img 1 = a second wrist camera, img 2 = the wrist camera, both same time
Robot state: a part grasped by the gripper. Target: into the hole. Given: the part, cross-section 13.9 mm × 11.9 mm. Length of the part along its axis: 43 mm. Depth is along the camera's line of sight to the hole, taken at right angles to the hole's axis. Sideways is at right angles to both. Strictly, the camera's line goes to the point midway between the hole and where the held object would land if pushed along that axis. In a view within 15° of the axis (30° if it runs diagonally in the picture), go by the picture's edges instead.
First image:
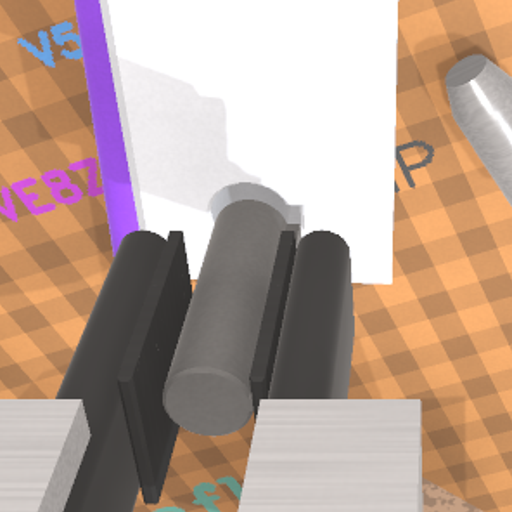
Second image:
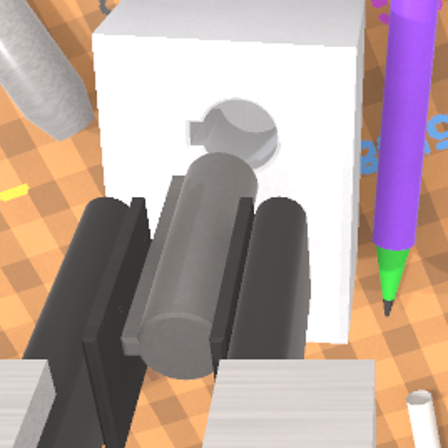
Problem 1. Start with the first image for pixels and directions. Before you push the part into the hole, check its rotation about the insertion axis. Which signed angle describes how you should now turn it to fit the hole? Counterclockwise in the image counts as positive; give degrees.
-3°
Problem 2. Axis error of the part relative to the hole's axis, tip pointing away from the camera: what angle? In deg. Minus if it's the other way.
7
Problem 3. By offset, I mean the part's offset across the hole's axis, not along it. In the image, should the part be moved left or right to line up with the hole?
Left
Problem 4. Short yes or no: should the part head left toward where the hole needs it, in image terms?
Yes
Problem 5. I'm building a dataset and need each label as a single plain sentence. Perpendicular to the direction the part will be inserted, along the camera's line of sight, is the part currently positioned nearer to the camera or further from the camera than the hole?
It is positioned nearer to the camera.
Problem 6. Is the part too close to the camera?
Yes.
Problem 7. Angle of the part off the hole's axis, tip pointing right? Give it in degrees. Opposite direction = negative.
3
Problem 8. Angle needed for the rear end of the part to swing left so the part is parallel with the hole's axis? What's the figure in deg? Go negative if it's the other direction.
-3
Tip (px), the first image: [252, 230]
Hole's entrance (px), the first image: [249, 216]
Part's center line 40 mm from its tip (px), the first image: [210, 392]
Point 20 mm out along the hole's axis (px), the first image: [236, 297]
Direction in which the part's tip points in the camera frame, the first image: [0.00, -0.59, 0.81]
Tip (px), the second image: [222, 182]
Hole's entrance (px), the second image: [239, 137]
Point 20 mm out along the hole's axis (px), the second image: [220, 186]
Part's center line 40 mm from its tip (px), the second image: [183, 336]
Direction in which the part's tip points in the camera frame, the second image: [0.00, -0.59, 0.81]
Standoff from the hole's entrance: 0.0088 m
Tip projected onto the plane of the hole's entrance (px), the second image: [230, 160]
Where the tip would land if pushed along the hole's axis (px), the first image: [258, 195]
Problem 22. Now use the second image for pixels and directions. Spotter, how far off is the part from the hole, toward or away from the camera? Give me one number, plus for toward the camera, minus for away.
-4.7 mm
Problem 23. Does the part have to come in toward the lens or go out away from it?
in
